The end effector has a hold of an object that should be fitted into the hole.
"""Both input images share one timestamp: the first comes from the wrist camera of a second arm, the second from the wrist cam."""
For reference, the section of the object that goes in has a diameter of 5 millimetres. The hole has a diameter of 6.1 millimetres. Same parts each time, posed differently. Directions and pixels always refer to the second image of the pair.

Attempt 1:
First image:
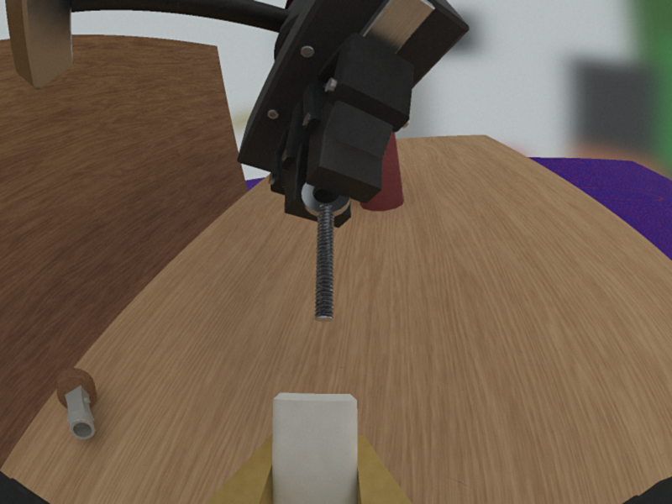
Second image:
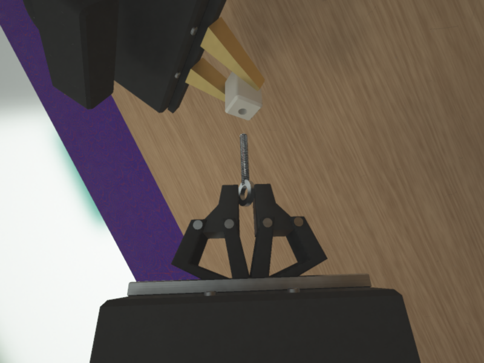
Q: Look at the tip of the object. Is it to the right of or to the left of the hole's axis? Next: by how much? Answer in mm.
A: 0.0 mm

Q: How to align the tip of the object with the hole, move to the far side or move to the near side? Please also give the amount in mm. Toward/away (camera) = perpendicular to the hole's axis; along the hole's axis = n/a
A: 0.0 mm
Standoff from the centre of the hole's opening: 18.8 mm

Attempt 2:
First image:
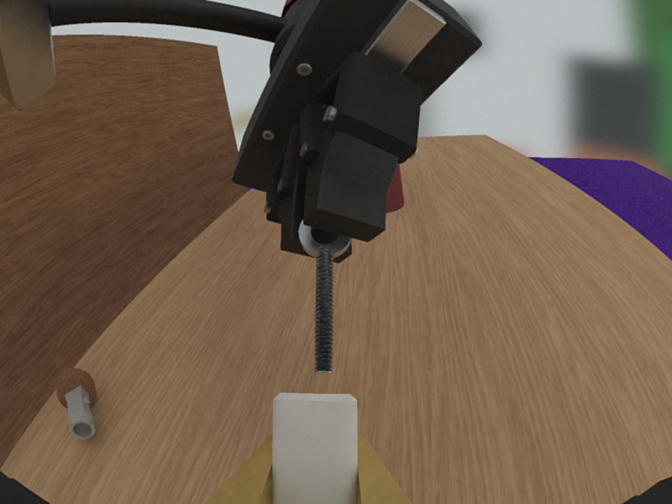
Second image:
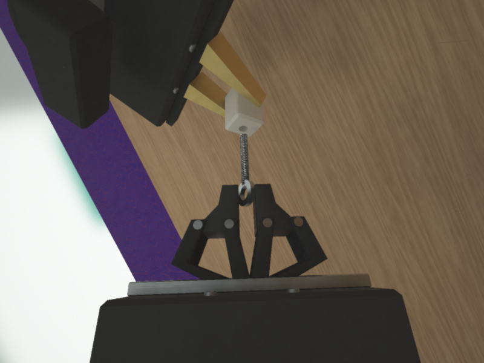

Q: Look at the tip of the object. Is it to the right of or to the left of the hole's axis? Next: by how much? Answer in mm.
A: 0.0 mm

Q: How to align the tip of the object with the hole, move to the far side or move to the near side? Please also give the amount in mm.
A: 0.0 mm
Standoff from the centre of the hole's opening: 5.1 mm

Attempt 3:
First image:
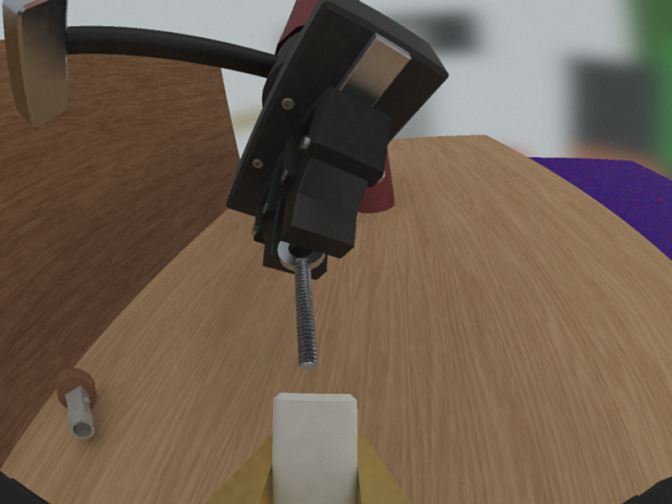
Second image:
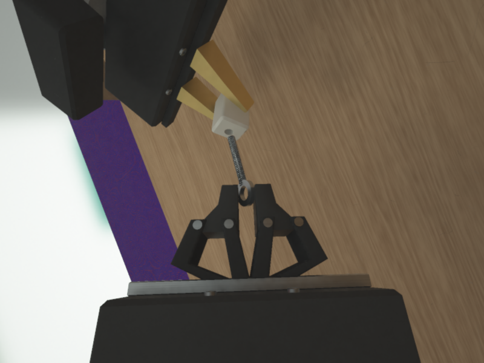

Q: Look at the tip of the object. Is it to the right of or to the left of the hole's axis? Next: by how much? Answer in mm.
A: 1.7 mm right

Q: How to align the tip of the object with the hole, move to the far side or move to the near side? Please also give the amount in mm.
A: 3.3 mm to the far side
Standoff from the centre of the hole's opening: 6.6 mm

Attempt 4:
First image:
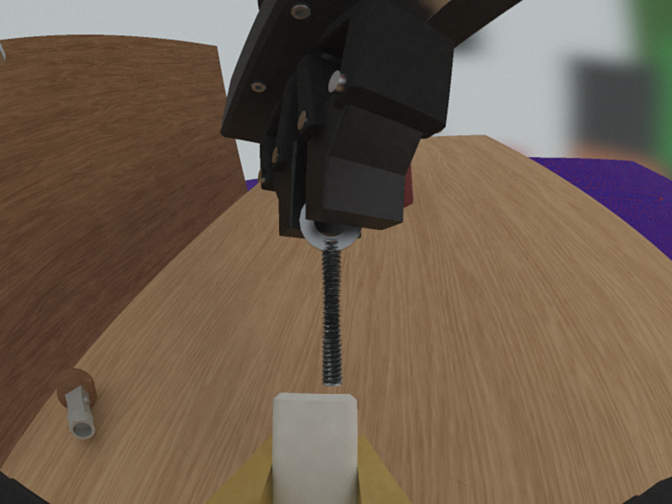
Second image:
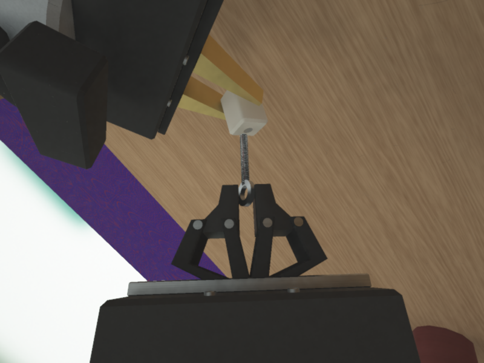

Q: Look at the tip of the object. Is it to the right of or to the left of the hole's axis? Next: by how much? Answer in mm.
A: 3.7 mm left
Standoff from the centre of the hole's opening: 2.4 mm

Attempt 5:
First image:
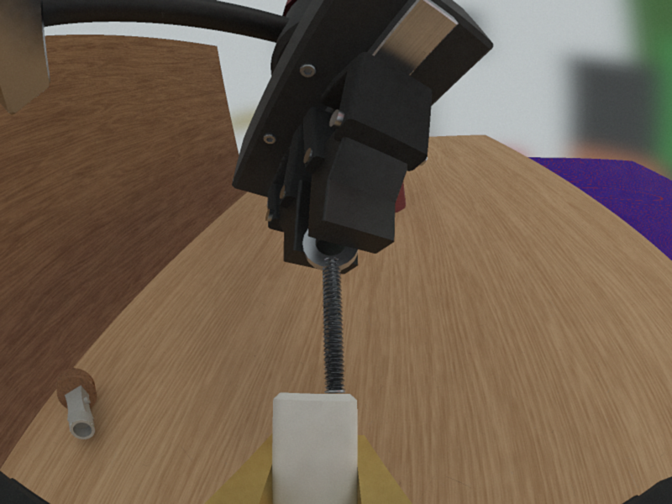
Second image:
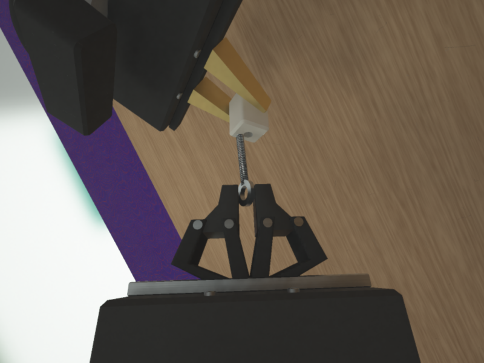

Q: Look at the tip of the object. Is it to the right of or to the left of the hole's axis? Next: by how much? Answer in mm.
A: 5.4 mm left

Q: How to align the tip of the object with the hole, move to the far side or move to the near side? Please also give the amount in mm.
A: 0.0 mm
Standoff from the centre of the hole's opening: 0.3 mm

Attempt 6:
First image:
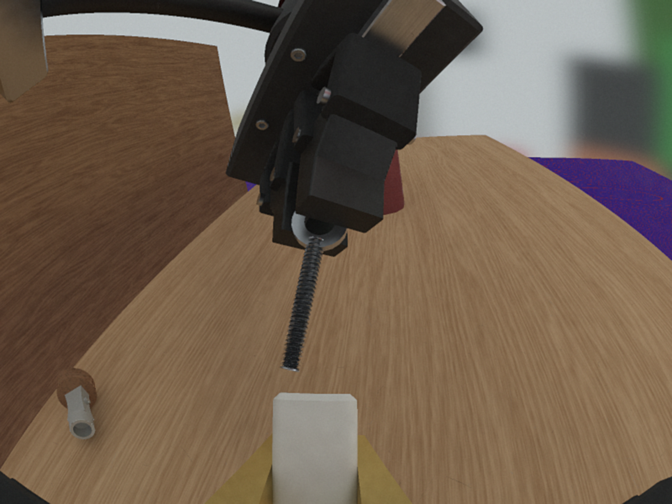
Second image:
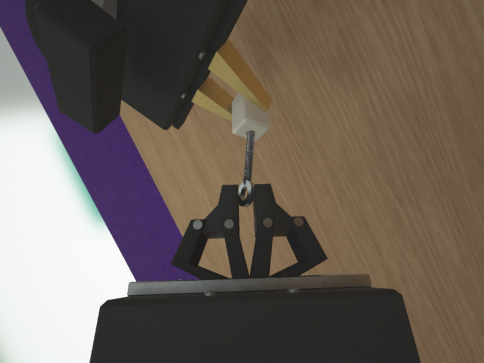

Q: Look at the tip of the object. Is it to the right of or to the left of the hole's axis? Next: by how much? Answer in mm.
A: 0.8 mm right

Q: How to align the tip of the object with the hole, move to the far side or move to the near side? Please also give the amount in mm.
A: 8.8 mm to the far side
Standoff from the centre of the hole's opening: 5.4 mm
